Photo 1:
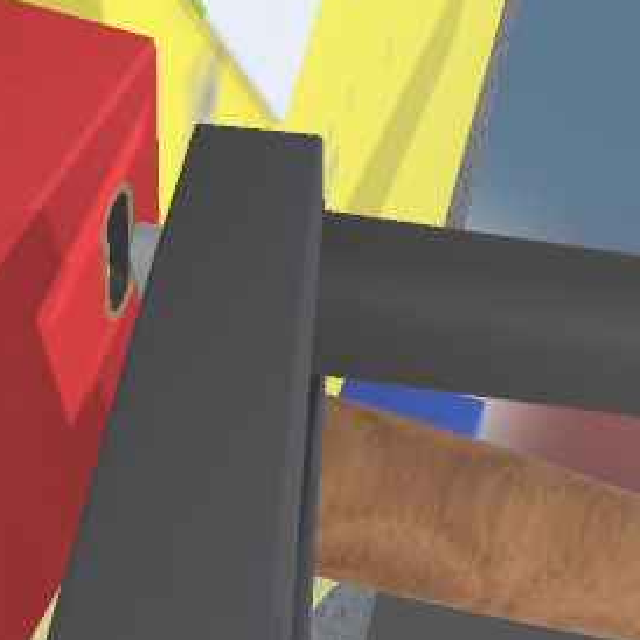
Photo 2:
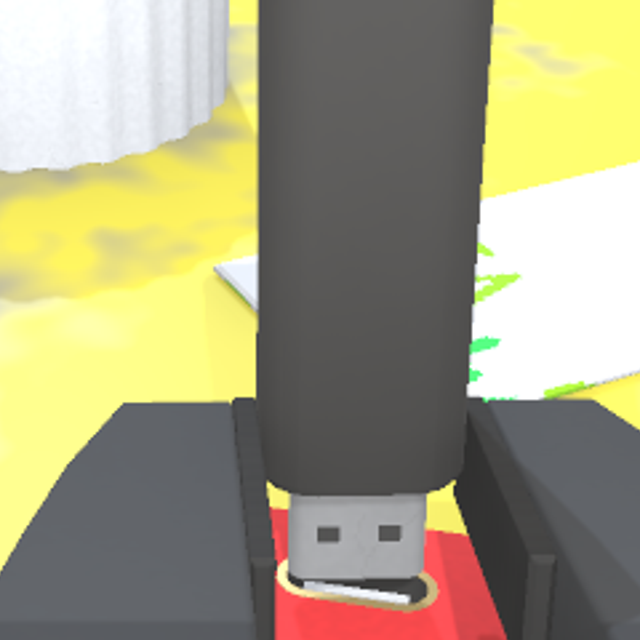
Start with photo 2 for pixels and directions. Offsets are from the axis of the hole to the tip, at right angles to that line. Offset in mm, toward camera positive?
0.9 mm
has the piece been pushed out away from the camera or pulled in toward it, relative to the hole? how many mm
pulled in toward the camera, 0.9 mm
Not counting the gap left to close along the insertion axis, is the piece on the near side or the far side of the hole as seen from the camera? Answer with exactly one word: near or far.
near
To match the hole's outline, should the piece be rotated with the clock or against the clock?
with
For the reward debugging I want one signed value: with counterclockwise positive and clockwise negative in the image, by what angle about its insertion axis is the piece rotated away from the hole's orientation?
14°
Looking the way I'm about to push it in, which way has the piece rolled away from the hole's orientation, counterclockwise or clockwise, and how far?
Counterclockwise, 14°.
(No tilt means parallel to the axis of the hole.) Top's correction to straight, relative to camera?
9° toward the camera.
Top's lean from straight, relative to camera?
9° away from the camera.
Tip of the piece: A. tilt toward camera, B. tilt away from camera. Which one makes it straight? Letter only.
B
